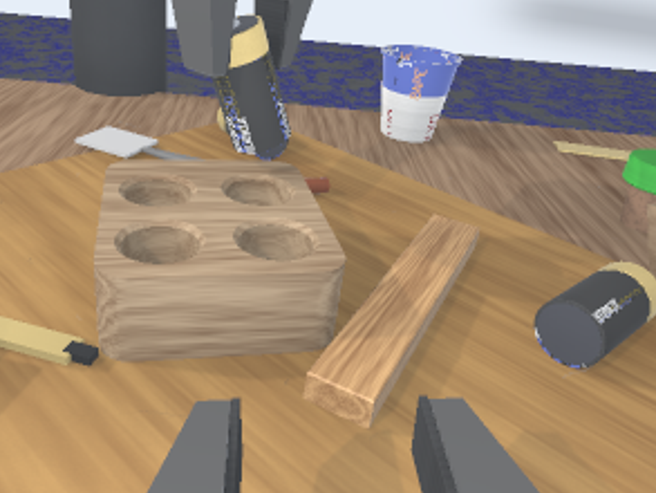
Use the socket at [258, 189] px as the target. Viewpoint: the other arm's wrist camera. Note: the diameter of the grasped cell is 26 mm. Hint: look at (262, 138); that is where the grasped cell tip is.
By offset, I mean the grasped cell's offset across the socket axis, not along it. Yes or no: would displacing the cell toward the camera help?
Yes
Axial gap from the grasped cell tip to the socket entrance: 16.0 mm
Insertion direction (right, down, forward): [-0.08, 0.88, 0.47]
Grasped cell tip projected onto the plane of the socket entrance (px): (259, 172)
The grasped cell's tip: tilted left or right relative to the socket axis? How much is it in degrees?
Right, 19°
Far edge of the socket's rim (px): (259, 175)
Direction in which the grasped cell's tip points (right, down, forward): [0.24, 0.80, 0.55]
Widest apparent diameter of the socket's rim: 65 px
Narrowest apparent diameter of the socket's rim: 28 px
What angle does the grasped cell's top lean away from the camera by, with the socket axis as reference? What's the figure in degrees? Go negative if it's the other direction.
-7
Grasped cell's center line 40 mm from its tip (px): (236, 51)
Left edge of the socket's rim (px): (225, 186)
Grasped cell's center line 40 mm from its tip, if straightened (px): (269, 45)
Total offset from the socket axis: 17.5 mm
